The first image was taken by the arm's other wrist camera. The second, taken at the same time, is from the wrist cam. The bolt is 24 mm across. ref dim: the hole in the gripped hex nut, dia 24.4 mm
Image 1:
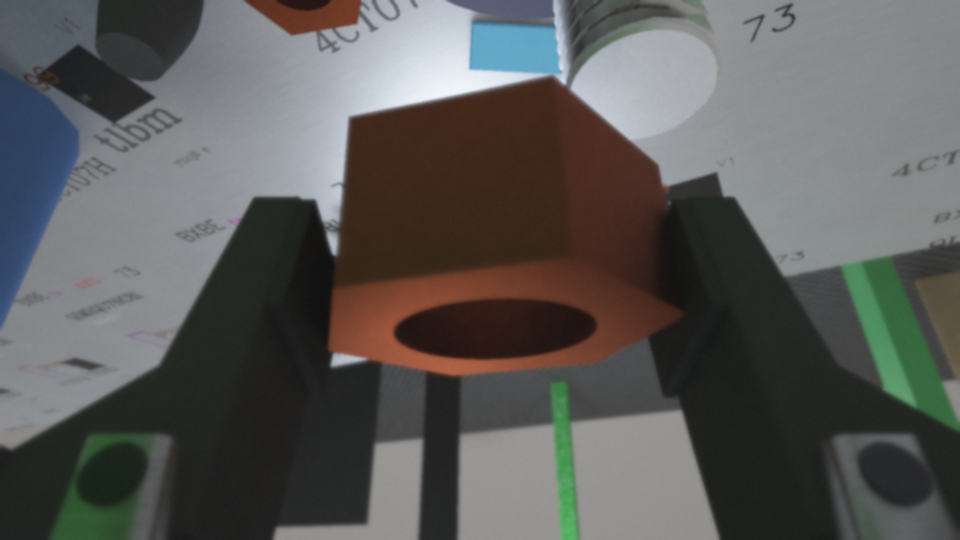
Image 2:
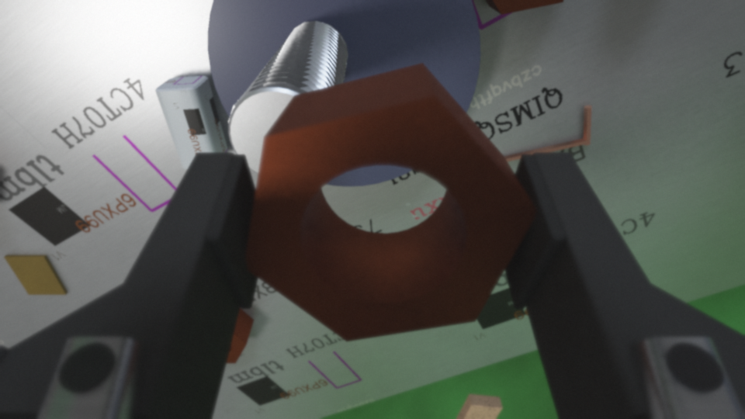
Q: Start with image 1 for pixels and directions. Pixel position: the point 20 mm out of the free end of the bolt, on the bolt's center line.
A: [661, 198]

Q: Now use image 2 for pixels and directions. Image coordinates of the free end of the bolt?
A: [279, 138]

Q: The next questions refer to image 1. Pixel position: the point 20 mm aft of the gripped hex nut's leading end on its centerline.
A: [495, 331]

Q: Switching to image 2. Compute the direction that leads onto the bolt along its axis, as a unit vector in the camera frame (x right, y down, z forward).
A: [0.00, -0.56, 0.83]

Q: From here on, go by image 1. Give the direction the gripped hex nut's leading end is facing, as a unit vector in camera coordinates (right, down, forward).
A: [-0.03, -0.91, 0.41]

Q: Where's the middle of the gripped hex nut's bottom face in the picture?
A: [489, 190]

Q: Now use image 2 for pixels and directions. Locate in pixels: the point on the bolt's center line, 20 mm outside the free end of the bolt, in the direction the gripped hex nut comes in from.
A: [259, 183]

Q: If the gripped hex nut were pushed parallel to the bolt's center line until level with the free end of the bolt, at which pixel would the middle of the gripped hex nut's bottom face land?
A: [381, 138]

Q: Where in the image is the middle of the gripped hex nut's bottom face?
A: [383, 179]

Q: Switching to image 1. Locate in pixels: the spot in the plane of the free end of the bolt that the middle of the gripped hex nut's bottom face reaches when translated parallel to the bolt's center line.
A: [488, 91]

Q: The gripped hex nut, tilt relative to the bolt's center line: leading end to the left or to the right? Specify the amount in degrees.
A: Left, 1°

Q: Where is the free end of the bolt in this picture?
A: [640, 91]

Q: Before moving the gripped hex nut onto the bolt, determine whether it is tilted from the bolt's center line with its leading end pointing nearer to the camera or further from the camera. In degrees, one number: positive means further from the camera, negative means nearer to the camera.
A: -4

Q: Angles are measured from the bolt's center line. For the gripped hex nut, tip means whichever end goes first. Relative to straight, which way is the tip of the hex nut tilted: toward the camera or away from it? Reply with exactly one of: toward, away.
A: toward

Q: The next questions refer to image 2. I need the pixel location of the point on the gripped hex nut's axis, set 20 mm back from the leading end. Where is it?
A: [383, 239]

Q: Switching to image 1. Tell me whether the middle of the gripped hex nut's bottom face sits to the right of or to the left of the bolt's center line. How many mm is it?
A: Left, 23 mm

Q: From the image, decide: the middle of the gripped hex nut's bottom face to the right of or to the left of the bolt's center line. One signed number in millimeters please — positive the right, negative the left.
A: -23

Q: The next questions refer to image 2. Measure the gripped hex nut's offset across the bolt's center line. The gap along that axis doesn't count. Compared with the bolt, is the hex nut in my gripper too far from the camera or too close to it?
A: It's too close to the camera.

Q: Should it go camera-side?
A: No.
